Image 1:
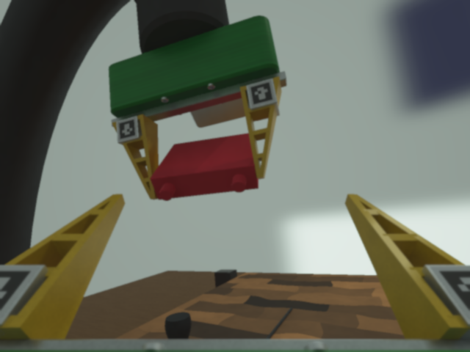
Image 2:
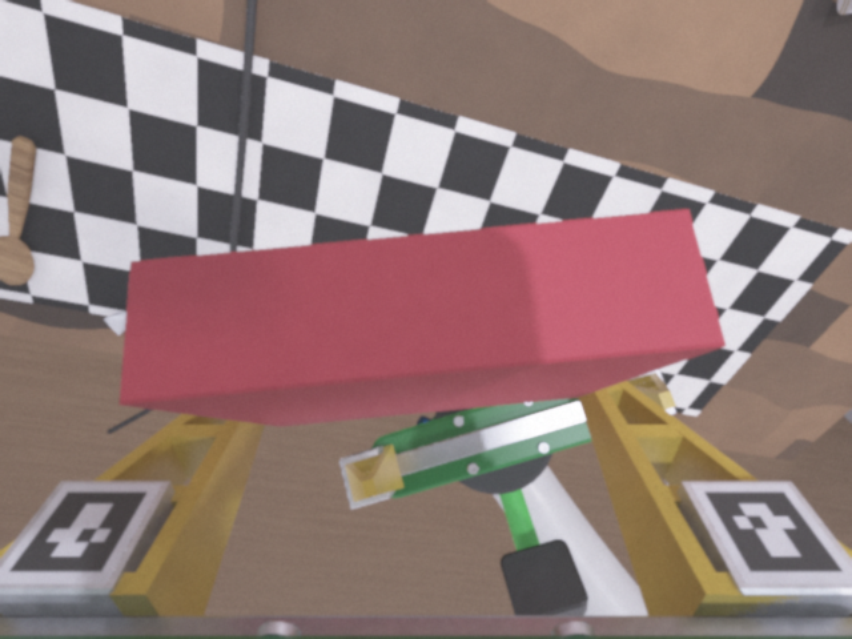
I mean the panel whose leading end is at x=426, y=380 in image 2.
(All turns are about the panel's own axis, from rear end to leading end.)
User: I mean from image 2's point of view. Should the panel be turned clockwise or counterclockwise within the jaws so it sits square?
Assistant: Clockwise

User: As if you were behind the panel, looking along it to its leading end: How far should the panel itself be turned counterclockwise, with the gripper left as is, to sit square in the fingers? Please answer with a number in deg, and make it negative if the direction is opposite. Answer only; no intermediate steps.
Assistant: -5

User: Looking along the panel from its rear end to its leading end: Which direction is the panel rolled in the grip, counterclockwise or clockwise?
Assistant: Counterclockwise

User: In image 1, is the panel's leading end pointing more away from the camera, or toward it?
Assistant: Toward
